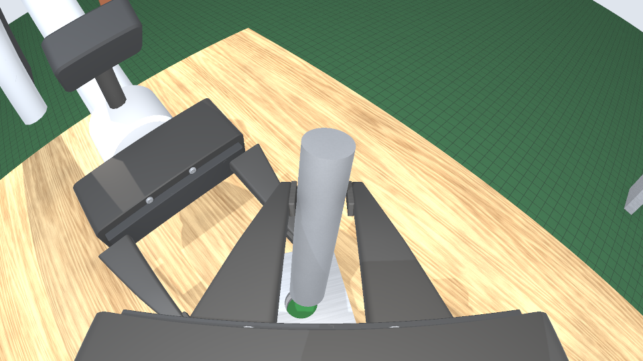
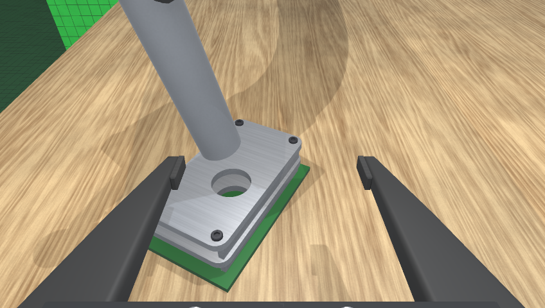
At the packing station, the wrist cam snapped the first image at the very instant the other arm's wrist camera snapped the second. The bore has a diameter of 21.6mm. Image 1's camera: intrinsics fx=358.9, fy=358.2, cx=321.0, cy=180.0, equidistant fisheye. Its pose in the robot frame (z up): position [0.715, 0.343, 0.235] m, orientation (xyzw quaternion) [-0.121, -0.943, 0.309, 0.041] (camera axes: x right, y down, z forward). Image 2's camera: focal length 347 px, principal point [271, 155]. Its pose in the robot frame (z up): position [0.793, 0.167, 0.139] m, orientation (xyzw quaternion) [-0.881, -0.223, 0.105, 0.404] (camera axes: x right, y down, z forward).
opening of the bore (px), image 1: [301, 302]
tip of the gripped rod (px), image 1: [307, 291]
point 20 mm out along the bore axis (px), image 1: [299, 293]
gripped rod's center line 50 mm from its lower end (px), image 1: [314, 239]
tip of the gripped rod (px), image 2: [220, 145]
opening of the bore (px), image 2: [231, 182]
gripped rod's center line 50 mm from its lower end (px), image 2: [179, 58]
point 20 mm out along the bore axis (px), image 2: [228, 153]
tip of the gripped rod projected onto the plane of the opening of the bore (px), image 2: [225, 178]
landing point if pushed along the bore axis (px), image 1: [308, 302]
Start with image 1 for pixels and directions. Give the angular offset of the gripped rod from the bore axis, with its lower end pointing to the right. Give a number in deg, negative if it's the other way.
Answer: -8
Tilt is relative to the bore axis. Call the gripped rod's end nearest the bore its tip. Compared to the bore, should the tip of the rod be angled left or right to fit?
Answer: Right.
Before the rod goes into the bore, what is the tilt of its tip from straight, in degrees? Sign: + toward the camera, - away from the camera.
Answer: +12°
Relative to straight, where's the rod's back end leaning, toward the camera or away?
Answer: It's leaning away from the camera.
